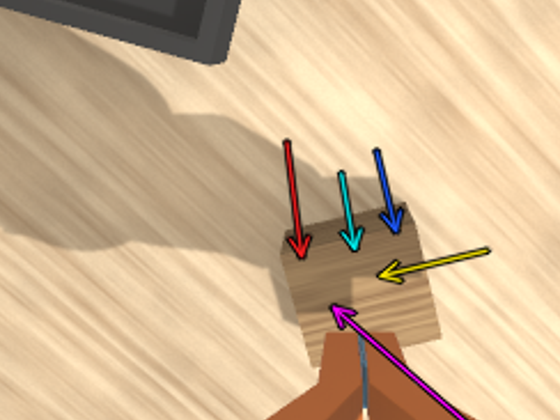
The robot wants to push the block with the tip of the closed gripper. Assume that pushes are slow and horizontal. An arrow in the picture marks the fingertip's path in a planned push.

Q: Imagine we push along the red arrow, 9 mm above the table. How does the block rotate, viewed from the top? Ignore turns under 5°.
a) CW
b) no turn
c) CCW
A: c
